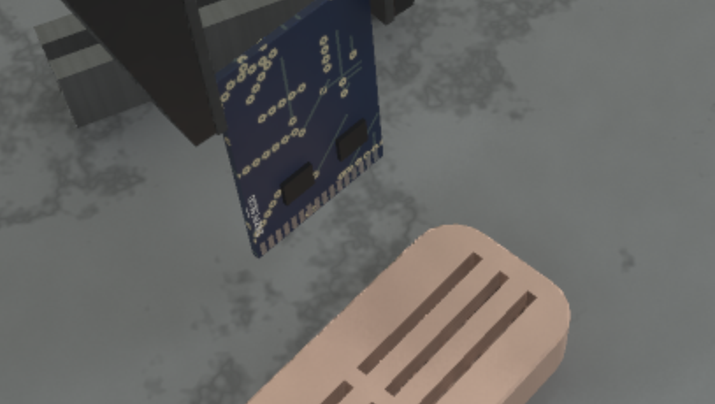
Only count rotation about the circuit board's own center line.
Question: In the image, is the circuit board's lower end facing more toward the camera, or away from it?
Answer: away
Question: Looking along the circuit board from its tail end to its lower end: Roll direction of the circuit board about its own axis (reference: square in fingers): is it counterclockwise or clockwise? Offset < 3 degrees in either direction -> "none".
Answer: counterclockwise
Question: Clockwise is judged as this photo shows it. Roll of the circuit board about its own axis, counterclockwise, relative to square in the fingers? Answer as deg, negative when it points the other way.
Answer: 5
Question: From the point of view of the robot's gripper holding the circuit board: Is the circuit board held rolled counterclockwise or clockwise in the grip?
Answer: counterclockwise
